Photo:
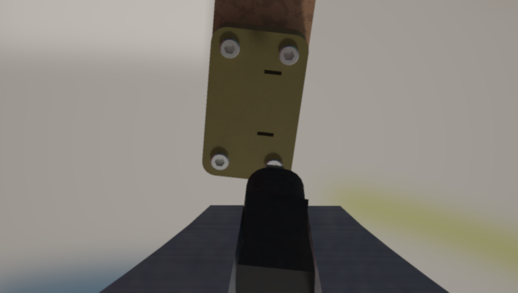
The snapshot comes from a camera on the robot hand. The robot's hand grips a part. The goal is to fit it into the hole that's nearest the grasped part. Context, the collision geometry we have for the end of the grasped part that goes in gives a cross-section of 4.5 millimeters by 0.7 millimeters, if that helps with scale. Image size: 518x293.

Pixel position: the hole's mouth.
(265, 134)
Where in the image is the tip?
(274, 166)
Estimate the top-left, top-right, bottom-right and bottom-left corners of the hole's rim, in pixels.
(257, 131), (273, 133), (273, 136), (257, 134)
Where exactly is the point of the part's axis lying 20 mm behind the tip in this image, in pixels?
(274, 204)
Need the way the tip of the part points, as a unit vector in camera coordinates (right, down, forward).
[0.03, -0.38, 0.92]
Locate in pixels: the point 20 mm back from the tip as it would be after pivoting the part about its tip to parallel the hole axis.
(275, 203)
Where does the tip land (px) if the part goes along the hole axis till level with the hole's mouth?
(274, 135)
